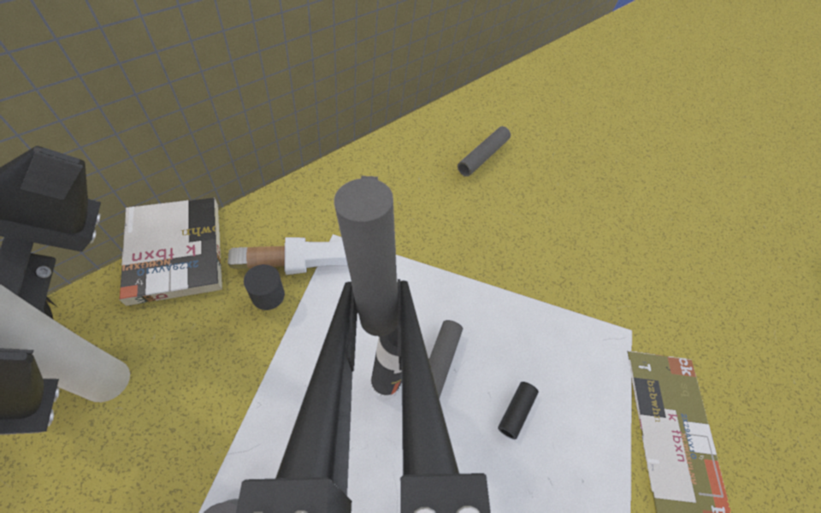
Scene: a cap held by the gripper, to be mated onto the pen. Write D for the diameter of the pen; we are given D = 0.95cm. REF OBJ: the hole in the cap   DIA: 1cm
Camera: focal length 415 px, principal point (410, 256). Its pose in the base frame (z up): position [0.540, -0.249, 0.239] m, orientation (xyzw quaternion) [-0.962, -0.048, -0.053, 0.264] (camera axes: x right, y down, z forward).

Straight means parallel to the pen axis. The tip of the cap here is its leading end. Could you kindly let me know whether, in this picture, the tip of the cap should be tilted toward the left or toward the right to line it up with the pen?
The tip should be tilted toward the left.
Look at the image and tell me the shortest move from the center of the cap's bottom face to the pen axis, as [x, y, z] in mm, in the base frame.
[9.3, 5.4, 0.0]
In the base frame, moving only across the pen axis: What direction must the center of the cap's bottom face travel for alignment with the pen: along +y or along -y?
+y
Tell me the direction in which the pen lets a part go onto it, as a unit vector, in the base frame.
[0.00, 0.00, -1.00]
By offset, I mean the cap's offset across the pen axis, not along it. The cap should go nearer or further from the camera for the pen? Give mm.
Further, 7 mm.
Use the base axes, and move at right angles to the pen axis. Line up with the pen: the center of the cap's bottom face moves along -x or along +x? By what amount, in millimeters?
+x, 9 mm
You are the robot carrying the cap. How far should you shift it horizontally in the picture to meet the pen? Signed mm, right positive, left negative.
+8 mm
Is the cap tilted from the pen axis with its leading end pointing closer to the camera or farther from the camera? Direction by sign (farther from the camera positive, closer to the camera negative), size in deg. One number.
-4
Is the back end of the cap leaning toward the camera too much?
No
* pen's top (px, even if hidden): (407, 310)
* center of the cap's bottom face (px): (379, 318)
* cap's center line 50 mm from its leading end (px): (366, 218)
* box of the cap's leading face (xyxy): [359, 301, 399, 336]
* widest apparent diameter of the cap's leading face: 39 px
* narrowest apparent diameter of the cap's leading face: 35 px
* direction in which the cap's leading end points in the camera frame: [0.00, 0.59, 0.81]
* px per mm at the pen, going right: 2.9
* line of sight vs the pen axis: 24°
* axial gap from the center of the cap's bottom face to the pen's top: 3 mm
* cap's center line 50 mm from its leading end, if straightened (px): (393, 235)
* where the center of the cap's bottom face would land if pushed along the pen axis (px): (379, 321)
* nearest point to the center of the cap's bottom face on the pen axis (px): (408, 307)
